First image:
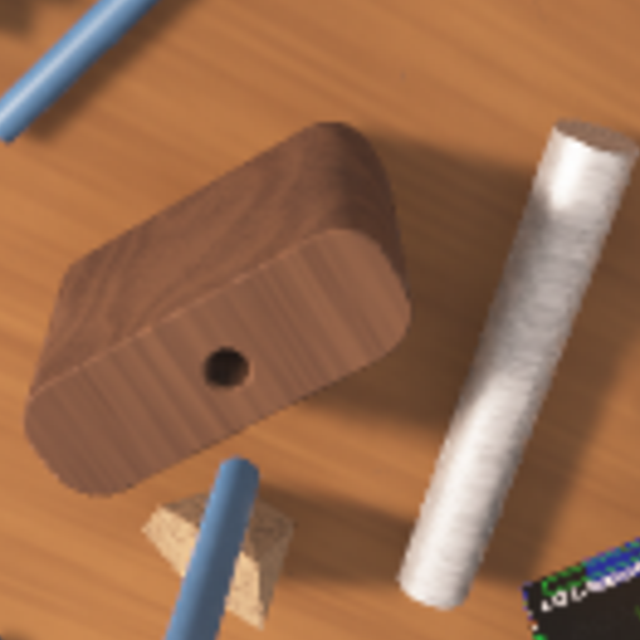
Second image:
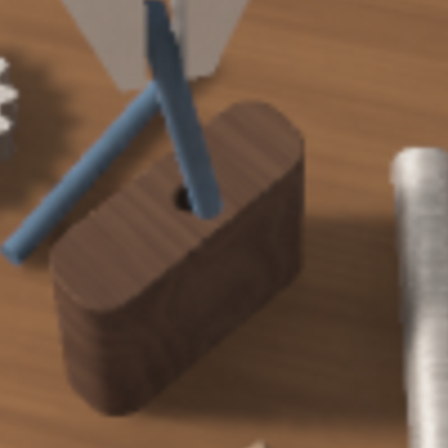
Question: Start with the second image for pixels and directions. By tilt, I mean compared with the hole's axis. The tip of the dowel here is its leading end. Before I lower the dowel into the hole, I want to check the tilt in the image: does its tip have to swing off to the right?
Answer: No
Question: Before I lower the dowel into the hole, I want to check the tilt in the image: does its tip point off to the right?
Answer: Yes
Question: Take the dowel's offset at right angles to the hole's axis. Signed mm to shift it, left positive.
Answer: 3.4 mm
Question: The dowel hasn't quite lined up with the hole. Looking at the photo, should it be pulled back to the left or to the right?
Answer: It should be pulled back to the left.
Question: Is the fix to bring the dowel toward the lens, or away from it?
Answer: Away from the lens, 9.2 mm.
